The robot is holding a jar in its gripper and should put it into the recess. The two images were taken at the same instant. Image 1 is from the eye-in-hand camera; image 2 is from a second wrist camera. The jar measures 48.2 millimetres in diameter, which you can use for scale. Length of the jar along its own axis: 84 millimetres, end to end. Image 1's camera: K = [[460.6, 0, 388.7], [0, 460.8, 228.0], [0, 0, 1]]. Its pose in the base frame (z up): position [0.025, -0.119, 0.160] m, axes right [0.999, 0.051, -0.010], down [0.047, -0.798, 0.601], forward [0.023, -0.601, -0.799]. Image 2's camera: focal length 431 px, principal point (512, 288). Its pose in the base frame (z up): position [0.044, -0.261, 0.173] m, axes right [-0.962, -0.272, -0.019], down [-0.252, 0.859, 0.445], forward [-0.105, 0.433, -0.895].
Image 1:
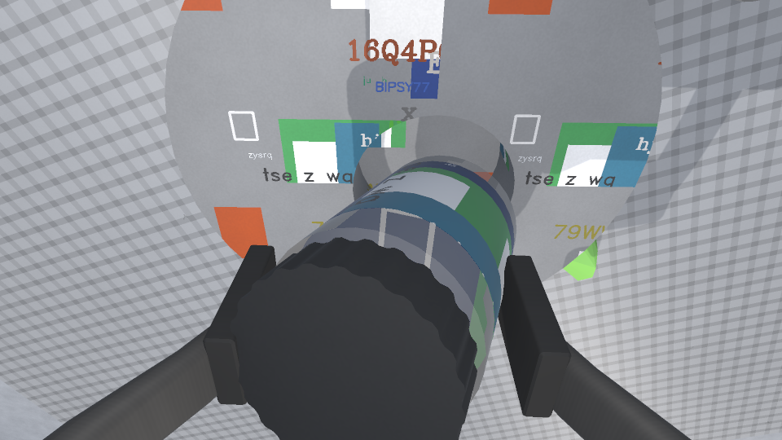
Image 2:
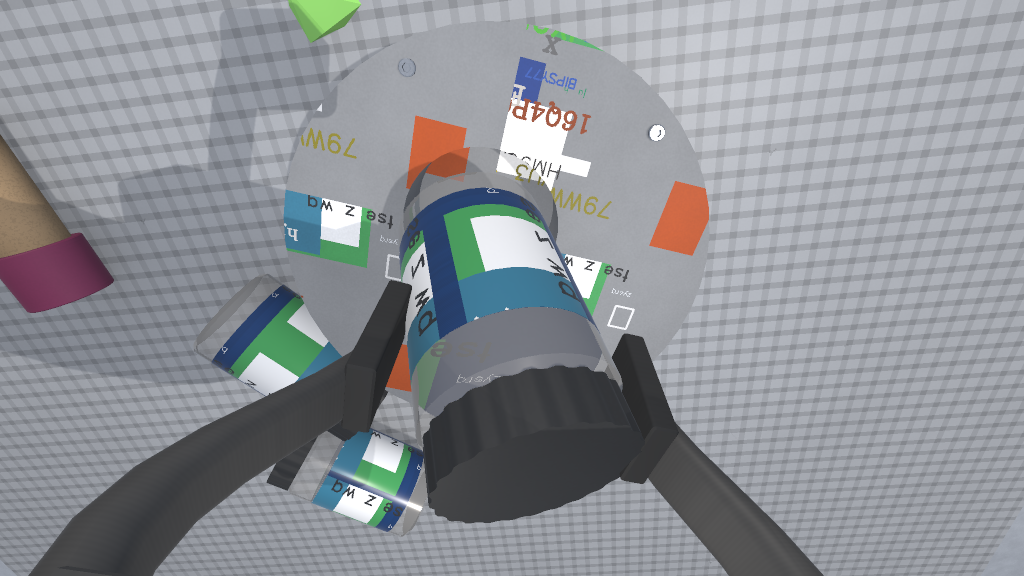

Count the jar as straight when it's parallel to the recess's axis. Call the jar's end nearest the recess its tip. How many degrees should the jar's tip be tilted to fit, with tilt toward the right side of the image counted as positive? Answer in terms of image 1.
-16°
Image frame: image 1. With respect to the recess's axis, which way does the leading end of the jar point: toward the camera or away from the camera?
away
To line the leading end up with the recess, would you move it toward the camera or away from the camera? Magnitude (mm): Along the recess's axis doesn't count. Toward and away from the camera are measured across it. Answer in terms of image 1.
toward, 3 mm
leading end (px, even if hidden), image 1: (443, 225)
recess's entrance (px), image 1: (433, 191)
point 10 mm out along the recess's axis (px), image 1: (434, 206)
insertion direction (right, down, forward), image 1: [0.01, -0.60, 0.80]
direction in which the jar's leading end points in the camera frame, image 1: [0.33, -0.34, 0.88]
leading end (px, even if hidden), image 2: (470, 232)
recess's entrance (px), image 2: (480, 227)
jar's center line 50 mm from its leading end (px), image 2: (503, 350)
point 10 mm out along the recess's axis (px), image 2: (478, 236)
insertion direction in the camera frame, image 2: [0.02, -0.44, 0.90]
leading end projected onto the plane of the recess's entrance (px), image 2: (475, 218)
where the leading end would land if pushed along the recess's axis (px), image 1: (439, 198)
